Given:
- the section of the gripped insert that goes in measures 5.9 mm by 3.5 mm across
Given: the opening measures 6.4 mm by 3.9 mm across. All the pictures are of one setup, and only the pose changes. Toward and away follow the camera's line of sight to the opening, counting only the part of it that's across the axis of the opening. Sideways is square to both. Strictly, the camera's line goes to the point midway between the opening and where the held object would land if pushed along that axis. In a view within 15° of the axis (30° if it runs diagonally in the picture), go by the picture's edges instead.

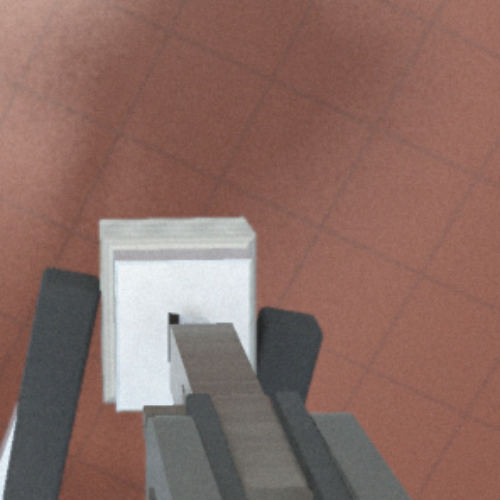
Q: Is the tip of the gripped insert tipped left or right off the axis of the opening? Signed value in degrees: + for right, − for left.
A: -3.1

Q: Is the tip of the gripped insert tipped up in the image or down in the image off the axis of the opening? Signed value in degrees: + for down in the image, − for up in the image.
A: -6.9

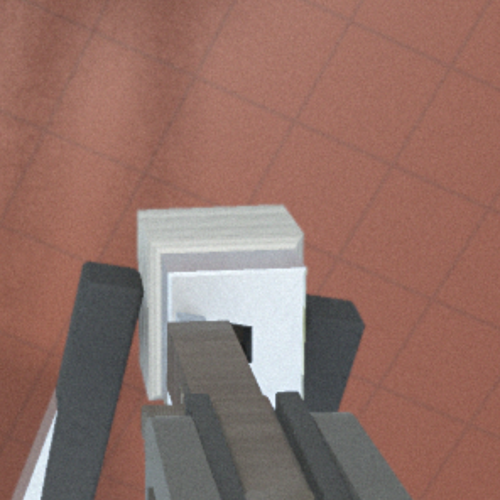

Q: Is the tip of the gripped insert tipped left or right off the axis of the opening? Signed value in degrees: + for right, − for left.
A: -0.2

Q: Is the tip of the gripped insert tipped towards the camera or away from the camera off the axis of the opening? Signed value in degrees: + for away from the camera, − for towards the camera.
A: -0.5

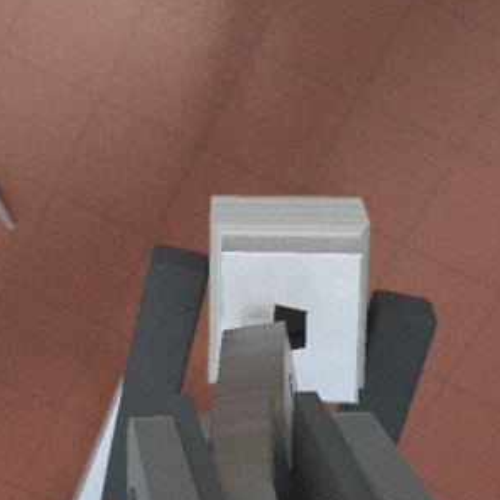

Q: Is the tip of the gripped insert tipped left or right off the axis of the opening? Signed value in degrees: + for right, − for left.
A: +2.0

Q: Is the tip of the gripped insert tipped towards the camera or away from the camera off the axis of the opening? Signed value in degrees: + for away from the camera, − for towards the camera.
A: -1.0

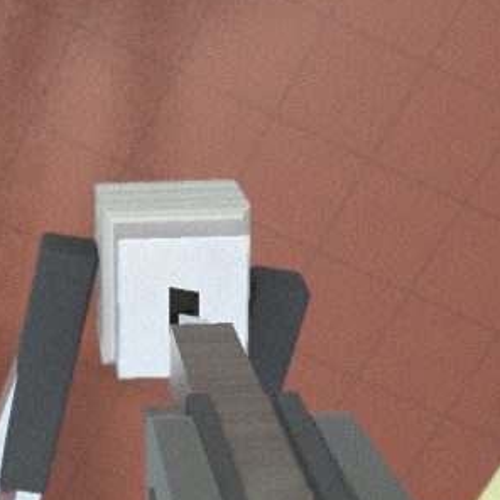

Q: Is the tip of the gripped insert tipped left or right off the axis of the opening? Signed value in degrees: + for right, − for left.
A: 0.0

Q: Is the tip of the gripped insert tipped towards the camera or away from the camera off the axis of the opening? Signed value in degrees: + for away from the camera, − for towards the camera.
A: 0.0

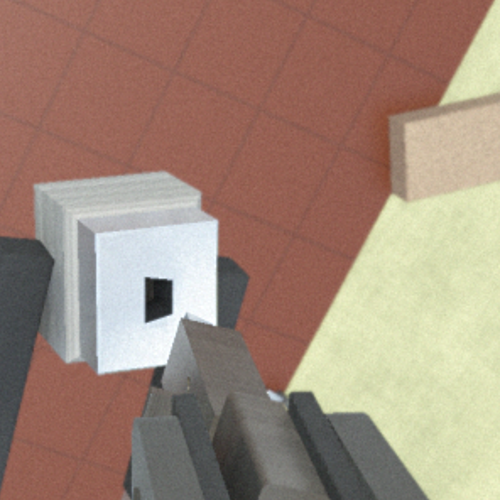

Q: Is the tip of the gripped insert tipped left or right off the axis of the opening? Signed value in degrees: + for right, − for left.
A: +15.3

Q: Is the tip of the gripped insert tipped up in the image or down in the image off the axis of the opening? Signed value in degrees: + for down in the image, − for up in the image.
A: -1.6

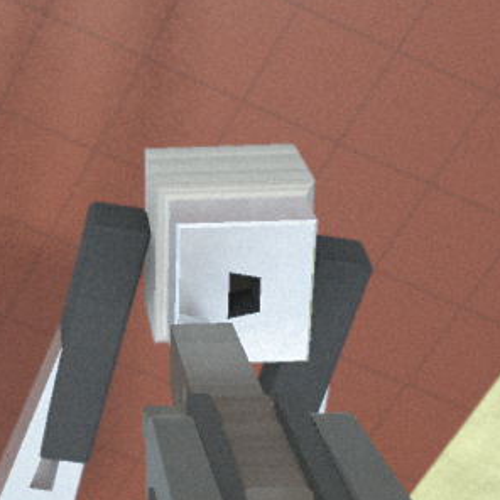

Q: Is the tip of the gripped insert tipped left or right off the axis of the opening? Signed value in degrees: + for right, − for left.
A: -1.9

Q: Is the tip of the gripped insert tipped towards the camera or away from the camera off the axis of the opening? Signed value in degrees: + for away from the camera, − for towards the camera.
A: +6.4

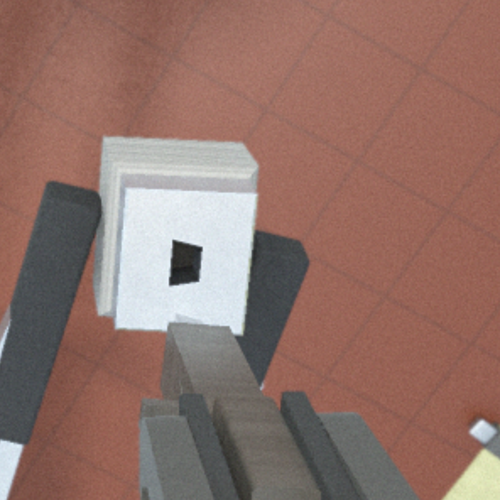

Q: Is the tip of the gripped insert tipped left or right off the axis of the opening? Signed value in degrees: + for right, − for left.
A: -1.2

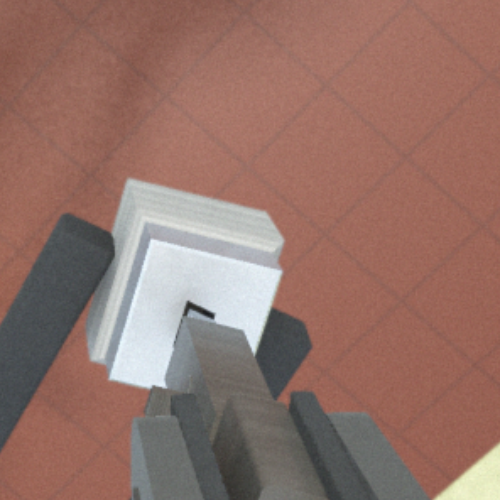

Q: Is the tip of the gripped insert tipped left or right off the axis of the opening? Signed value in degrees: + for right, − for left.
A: +0.3

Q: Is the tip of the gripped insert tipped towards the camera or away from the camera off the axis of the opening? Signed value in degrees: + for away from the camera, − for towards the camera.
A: -0.1
